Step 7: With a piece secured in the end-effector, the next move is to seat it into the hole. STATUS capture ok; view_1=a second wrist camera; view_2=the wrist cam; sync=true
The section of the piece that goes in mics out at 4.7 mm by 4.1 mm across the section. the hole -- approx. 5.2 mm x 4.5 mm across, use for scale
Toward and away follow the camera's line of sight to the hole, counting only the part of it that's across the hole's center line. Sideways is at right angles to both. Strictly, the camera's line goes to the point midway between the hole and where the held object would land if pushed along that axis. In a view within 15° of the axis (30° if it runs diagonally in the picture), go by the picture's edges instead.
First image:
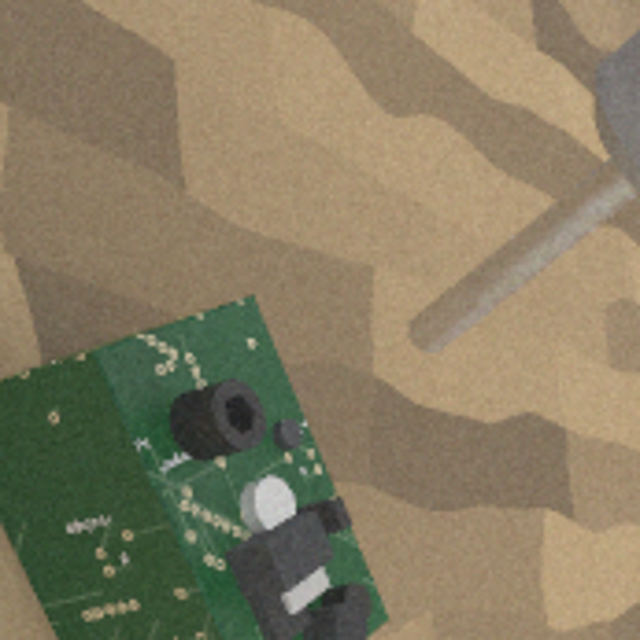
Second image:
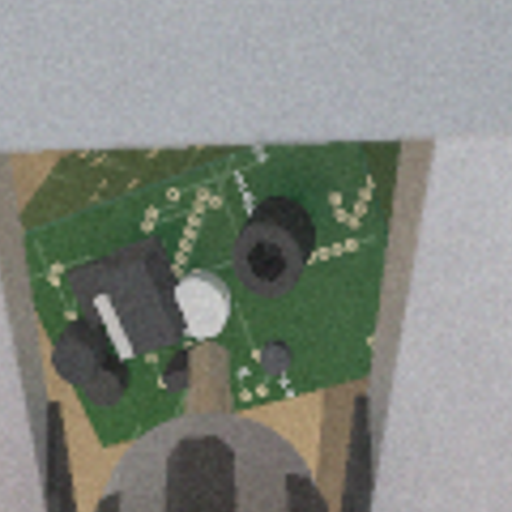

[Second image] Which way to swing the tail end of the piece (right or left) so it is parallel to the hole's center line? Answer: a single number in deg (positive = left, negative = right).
11

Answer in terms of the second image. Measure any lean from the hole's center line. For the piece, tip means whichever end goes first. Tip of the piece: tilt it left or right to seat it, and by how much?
Right by 11°

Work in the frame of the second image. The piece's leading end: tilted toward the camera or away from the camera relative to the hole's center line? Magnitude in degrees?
16 deg away

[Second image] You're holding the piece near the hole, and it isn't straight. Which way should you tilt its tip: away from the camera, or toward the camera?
toward

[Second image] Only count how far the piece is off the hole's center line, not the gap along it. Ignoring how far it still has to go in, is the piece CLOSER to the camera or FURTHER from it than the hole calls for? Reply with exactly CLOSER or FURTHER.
CLOSER

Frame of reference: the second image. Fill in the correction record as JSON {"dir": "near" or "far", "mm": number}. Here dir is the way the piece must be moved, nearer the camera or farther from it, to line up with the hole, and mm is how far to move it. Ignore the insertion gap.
{"dir": "far", "mm": 4.3}

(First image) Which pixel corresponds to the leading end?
(421, 339)

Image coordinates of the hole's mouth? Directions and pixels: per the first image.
(240, 414)

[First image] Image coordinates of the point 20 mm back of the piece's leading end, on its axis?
(547, 237)

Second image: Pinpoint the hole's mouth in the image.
(266, 261)

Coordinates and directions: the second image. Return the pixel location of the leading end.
(208, 360)

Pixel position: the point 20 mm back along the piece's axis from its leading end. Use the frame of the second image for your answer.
(209, 442)

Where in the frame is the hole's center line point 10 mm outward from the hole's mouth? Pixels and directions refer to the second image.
(244, 304)

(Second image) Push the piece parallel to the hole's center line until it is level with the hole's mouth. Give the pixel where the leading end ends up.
(279, 227)

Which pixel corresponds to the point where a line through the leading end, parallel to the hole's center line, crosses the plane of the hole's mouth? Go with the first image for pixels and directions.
(214, 399)
